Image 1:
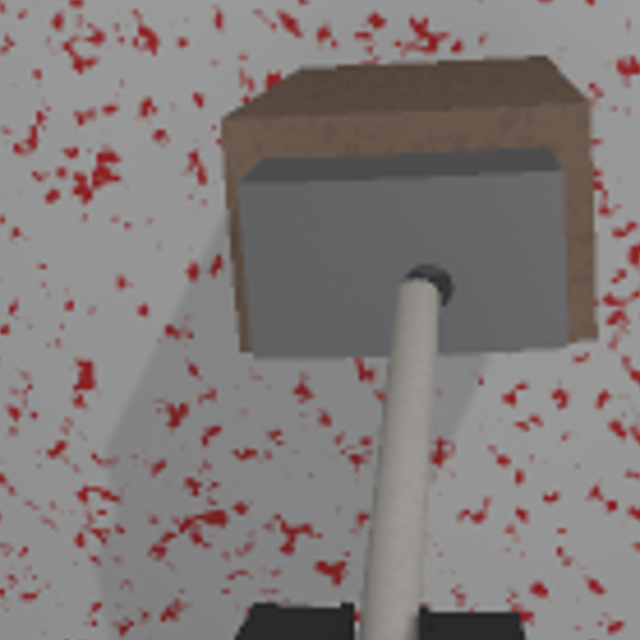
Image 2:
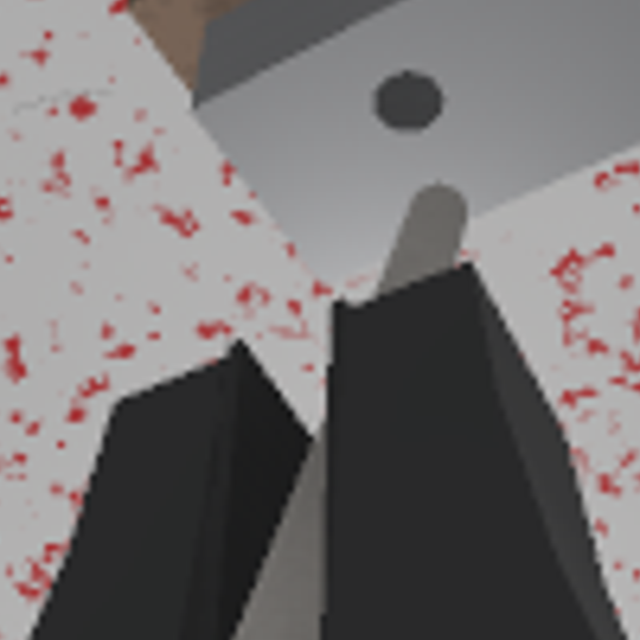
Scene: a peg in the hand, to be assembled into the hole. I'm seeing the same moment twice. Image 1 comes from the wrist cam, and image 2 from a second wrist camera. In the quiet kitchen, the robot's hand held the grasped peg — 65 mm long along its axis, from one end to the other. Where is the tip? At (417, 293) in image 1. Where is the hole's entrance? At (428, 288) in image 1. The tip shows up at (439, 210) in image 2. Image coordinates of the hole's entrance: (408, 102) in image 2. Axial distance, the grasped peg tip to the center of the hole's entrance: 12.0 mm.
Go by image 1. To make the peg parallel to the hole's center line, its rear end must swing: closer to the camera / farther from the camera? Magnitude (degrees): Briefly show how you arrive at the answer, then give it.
Tip at (417, 293)
30 mm back along its center line: (398, 518)
If it were straight, that would be at (401, 413)
The difference has a component of 115.2 px farther from the camera
At about 11.17 px/mm, that's 115.2 / 11.17 = 10.3 mm
Its rear end leans asin(10.3 / 30) = 20° that way, so its tip points closer to the camera
Final answer: 20° closer
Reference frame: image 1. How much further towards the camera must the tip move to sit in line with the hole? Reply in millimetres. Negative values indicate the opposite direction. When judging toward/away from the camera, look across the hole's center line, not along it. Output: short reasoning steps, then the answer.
Image 1: tip at (417, 293), hole at (428, 288)
Image 2: tip at (439, 210), hole at (408, 102)
Let g be the gap along the axis, d the offset away from image 1's camera, and s the offset to the right in image 1
s ≈ -1.0 mm
In image 1 it looks 0.7 mm out along the axis: 0.3 g + 0.95 d + 0.01 s = 0.7
In image 2 it looks 8.4 mm out along the axis: 0.5 g - 0.83 d + 0.25 s = 8.4
Solving: g = 12.2 mm, d = -3.1 mm
Final answer: -3.1
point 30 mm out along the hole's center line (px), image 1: (417, 390)
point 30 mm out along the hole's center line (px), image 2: (421, 334)
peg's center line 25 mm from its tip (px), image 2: (401, 323)
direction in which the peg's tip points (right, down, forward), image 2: [0.17, -0.46, 0.87]
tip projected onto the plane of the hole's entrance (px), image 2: (432, 128)
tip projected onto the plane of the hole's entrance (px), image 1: (422, 261)
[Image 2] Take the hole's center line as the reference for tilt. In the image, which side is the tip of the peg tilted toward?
Right
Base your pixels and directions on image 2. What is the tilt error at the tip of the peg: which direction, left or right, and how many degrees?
Right, 7°
